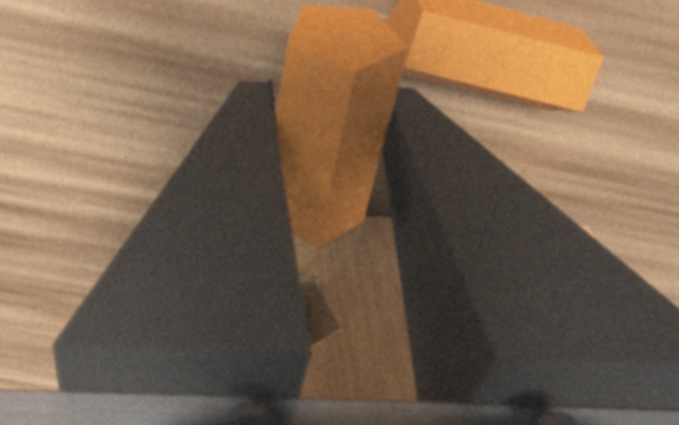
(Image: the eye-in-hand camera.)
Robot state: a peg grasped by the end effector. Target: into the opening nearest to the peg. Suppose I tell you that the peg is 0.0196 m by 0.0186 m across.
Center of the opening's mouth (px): (289, 309)
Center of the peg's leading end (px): (309, 206)
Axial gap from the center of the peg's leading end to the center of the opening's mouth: 33.6 mm
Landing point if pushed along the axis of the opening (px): (291, 324)
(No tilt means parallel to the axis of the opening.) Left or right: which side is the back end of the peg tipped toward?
Right
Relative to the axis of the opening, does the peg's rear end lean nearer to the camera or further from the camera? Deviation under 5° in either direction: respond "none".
none
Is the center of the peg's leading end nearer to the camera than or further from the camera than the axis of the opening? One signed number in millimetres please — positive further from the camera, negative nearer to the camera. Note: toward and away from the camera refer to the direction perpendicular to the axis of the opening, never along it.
-3.8
